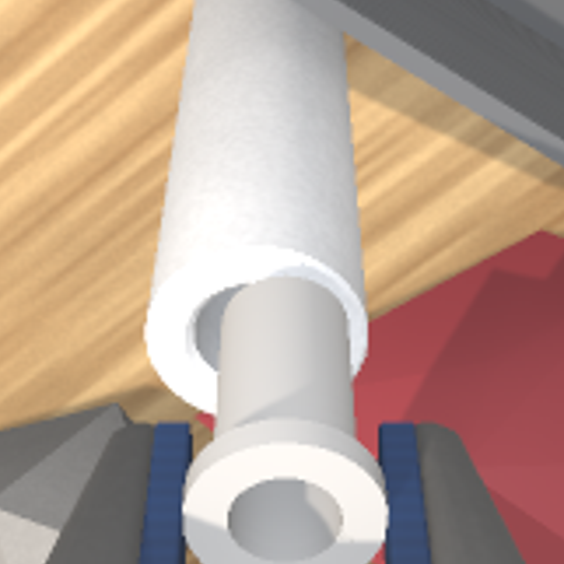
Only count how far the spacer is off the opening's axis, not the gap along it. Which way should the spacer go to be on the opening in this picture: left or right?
left
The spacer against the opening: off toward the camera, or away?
toward the camera
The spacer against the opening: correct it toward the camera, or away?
away
